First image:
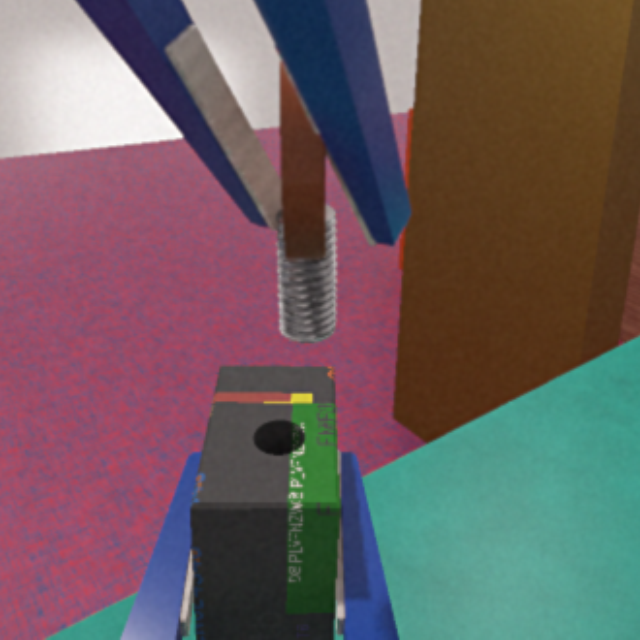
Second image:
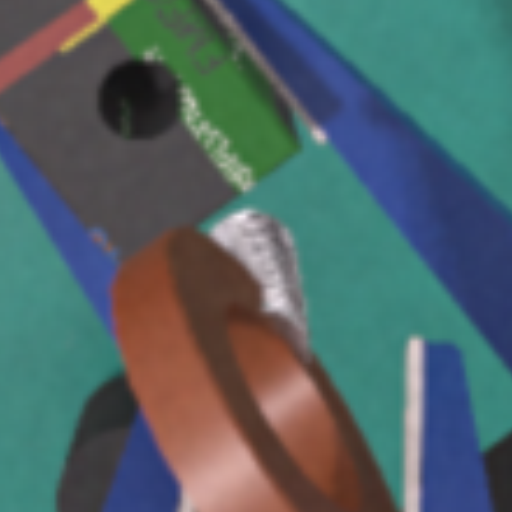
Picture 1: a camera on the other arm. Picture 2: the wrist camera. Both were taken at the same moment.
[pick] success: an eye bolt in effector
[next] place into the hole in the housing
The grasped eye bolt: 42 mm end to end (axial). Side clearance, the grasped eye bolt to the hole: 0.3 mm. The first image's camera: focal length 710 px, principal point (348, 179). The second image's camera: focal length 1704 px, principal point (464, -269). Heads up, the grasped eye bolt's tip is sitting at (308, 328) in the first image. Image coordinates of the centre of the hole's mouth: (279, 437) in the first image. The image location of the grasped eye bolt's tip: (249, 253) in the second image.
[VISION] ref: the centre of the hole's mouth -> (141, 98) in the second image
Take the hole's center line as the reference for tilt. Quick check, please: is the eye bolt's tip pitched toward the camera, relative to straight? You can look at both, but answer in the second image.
Yes
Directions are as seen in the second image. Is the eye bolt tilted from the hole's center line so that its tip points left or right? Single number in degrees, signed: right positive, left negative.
+1
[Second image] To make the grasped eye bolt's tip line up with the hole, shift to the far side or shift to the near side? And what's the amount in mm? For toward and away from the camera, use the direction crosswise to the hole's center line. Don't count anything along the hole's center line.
Near side, 6 mm
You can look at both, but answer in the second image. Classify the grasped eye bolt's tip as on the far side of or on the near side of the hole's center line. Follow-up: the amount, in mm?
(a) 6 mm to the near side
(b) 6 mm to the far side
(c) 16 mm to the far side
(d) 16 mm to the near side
b
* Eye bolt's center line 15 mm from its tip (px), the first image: (306, 230)
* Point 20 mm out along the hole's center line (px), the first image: (280, 331)
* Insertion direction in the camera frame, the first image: [-0.04, 0.94, 0.34]
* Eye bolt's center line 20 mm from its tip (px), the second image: (260, 371)
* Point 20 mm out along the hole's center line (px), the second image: (142, 171)
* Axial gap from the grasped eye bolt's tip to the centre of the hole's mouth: 27 mm
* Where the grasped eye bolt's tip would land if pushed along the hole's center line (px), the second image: (231, 145)
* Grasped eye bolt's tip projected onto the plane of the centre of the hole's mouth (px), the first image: (304, 479)
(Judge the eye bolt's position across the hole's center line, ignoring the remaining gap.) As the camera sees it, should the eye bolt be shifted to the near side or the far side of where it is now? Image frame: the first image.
the far side
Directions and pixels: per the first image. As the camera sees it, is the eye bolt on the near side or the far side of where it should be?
the near side
